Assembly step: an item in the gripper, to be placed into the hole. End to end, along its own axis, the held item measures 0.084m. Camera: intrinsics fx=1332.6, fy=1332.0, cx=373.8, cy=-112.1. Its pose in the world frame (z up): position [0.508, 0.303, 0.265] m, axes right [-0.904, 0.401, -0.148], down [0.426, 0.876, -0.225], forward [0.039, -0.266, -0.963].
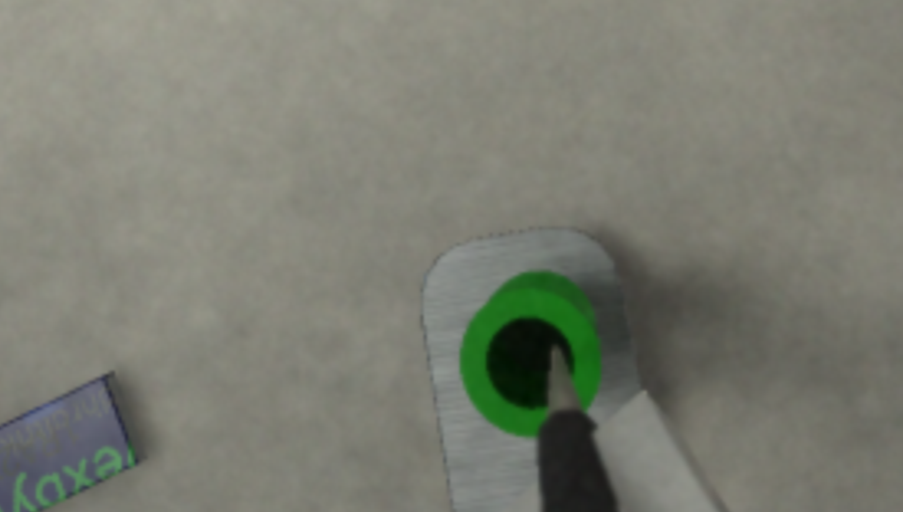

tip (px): (556, 350)
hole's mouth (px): (530, 362)
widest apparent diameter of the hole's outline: 94 px
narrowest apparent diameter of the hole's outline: 88 px
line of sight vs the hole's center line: 6.8 deg
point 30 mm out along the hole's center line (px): (521, 391)
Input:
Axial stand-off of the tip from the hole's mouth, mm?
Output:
Hard to tell when looking along the axis: roughly 0 to 19 mm. A look from the side would settle it.
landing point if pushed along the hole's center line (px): (556, 346)
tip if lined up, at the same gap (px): (528, 366)
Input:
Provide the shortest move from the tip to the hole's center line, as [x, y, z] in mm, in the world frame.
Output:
[4.4, 0.5, 0.0]
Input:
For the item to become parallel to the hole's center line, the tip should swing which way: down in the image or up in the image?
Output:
down
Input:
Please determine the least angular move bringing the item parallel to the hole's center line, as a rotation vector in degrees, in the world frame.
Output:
[7, 0, 0]
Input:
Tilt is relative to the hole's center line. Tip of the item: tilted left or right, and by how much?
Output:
Left by 2.6°
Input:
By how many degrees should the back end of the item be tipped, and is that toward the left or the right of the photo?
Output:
2.6°, toward the left.
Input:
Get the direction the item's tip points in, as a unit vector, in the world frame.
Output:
[0.00, -0.12, -0.99]
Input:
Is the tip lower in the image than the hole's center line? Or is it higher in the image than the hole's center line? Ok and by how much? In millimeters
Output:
2.2 mm higher
